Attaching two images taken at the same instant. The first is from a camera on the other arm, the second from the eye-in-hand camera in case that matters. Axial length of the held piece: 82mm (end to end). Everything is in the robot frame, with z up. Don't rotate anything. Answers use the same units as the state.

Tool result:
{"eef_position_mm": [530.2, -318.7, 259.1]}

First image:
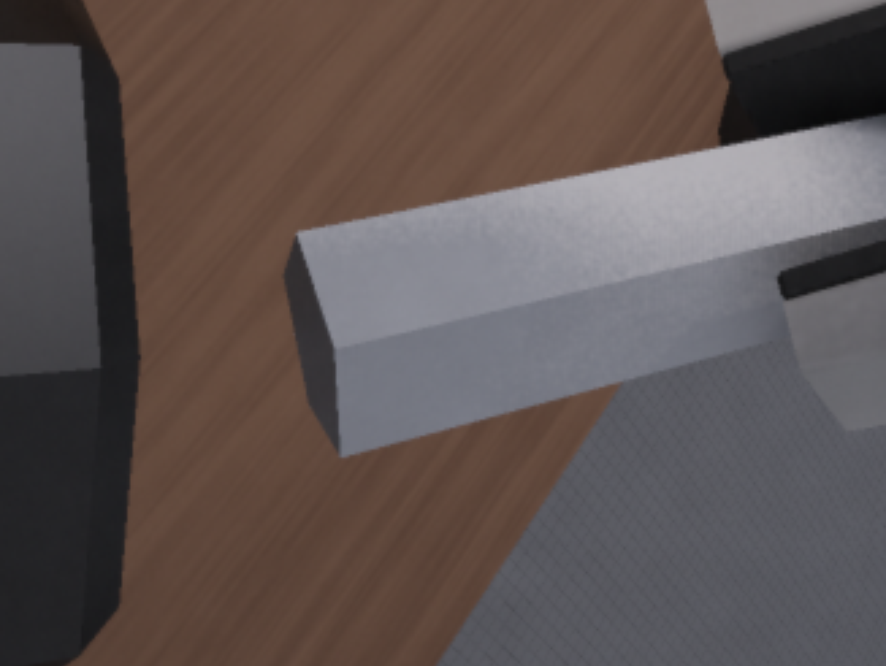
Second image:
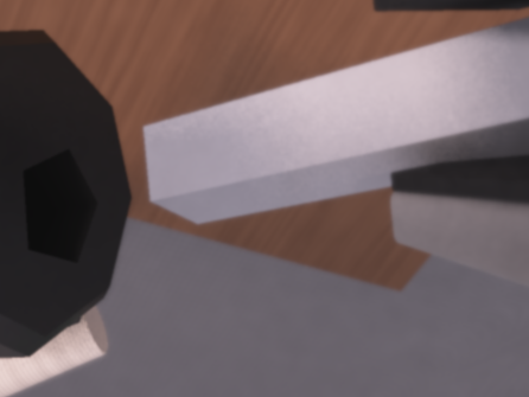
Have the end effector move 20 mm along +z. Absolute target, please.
[530.2, -318.7, 279.1]
